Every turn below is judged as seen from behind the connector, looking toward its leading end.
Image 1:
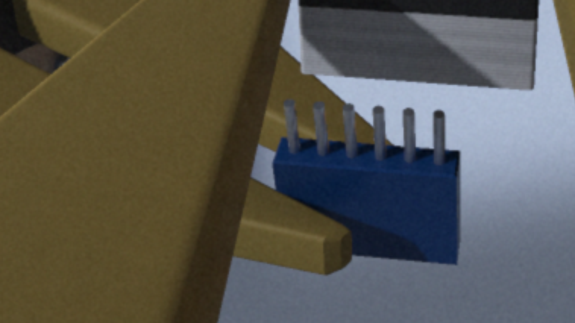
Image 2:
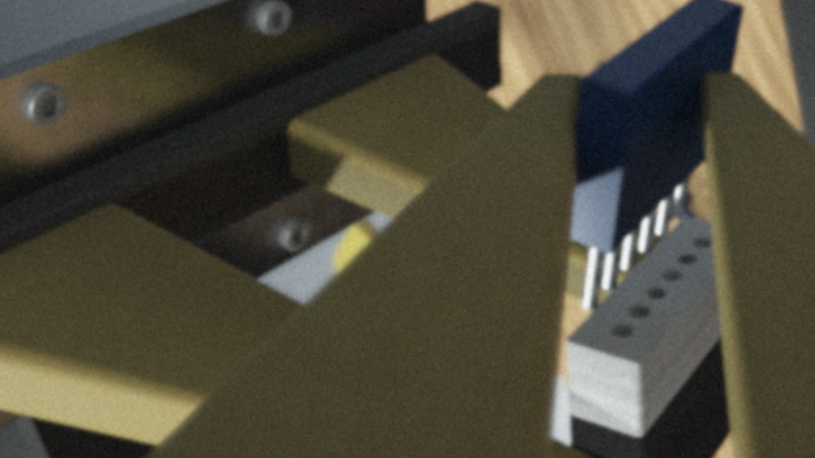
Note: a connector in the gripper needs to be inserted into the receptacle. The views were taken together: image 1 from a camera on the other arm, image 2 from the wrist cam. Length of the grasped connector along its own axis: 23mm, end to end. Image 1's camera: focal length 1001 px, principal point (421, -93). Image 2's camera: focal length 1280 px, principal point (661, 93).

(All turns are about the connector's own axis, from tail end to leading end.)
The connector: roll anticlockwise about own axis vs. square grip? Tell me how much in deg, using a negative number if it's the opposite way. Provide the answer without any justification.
-27
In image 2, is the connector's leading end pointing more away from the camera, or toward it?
Away
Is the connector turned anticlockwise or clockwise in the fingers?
Clockwise
